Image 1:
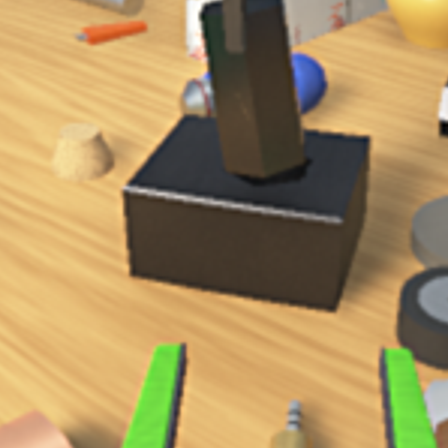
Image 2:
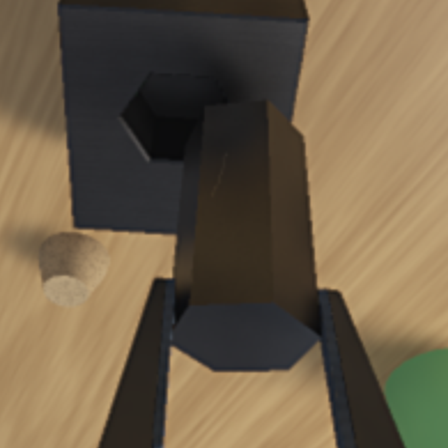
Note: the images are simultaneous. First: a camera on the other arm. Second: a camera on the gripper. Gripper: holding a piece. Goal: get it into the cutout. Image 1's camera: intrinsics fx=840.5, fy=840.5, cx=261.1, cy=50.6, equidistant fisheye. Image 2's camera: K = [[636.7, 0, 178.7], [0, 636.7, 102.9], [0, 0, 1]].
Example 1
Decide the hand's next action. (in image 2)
Tilt the piece's rear end 9.1° toward the viewer, pivoting on its tip. Roll it 13.8° clockwise, as seen from its rear end. Move the piece 14.4 mm to the left and 2.2 mm away from the viewer. Then guide it straight in.
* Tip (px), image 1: (266, 157)
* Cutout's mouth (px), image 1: (268, 163)
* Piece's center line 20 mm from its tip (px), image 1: (255, 92)
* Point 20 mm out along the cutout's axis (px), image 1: (268, 105)
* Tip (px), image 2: (243, 141)
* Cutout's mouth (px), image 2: (180, 121)
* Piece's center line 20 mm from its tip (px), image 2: (242, 214)
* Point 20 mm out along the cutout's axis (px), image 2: (175, 176)
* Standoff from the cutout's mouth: 10.2 mm
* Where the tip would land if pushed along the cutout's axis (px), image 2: (242, 114)
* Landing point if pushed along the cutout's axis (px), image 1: (265, 187)
